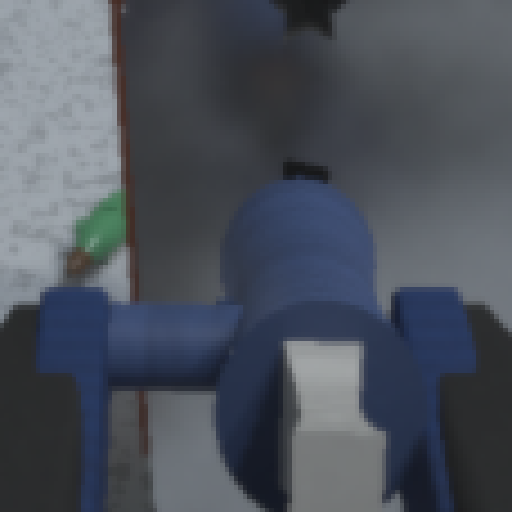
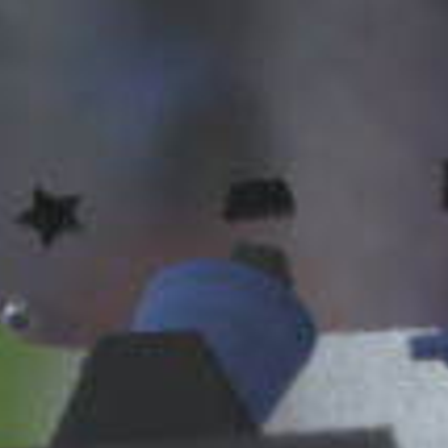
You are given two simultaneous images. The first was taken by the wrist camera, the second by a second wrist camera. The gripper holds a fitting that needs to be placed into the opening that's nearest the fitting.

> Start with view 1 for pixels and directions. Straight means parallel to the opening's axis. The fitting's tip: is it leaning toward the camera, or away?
away
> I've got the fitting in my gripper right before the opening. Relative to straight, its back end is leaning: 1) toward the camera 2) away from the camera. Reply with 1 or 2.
1
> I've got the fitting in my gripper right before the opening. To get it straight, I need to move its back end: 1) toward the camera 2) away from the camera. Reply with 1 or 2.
2
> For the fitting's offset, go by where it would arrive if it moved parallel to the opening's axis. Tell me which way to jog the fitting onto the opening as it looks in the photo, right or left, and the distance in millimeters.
Right, 2 millimeters
